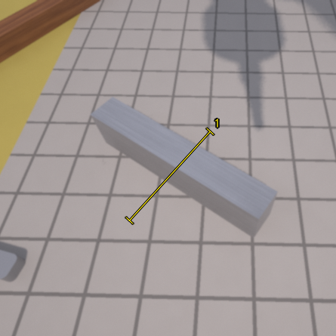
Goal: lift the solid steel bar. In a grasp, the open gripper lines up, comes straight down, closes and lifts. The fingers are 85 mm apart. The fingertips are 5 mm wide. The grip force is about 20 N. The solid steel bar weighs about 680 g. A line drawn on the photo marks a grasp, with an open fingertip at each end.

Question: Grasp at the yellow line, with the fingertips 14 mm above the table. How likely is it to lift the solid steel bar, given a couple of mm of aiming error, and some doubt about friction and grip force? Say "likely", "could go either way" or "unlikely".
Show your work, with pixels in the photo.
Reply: Open fingertips: (129, 220) and (210, 131)
Way in: clear.
The fingers overlap it by 17 mm from their tips.
Width at the pads: 20 mm
Once gripped, the pads press on it head-on.
Weight: about 680 g
Center of mass: (179, 163), 1 mm horizontally from the middle of where it's gripped
The pads can hold that.
Answer: likely
